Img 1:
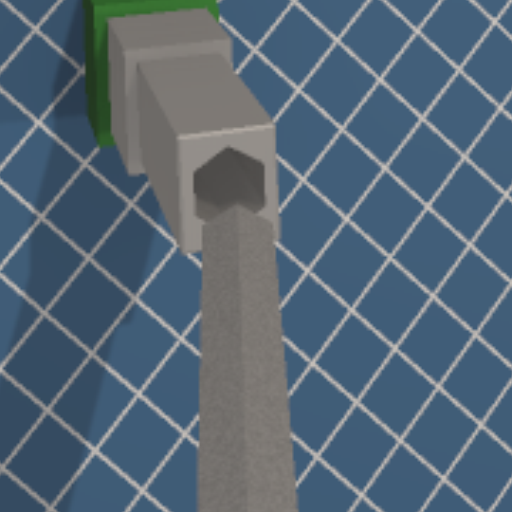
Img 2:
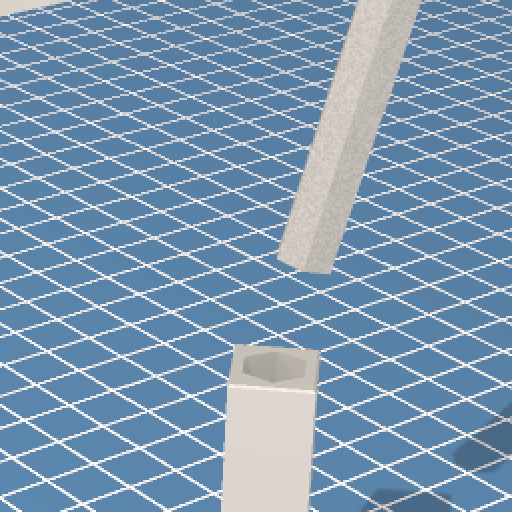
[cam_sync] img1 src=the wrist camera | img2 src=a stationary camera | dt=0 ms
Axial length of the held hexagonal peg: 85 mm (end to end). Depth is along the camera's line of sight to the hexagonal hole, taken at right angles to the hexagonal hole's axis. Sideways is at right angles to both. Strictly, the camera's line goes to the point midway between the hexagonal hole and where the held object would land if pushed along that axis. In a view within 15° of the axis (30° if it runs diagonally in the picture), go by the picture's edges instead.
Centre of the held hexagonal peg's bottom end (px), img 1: (238, 244)
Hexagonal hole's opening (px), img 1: (229, 189)
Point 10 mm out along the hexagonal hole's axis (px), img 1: (248, 220)
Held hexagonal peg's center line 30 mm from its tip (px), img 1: (244, 419)
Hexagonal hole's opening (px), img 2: (274, 366)
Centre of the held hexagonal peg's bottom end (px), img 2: (304, 261)
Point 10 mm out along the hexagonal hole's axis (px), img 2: (278, 310)
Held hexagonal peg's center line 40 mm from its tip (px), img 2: (383, 18)
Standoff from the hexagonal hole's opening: 19.4 mm
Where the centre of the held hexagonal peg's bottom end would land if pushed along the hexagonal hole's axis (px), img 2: (296, 373)
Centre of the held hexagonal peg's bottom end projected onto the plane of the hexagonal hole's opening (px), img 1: (203, 180)
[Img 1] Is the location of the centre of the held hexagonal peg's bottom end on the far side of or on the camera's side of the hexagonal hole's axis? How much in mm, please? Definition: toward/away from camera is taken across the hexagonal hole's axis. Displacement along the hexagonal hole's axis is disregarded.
Camera's side, 3.1 mm
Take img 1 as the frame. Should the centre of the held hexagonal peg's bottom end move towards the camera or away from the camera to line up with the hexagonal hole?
Away
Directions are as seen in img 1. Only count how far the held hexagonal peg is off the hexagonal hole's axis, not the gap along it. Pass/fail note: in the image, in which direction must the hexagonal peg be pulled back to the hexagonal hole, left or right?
Right
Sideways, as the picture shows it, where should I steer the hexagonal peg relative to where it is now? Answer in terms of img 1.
Further right
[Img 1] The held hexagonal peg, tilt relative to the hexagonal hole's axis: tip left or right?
Right
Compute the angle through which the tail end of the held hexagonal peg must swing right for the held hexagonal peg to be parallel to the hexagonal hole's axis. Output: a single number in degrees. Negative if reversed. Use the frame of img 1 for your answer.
14.3
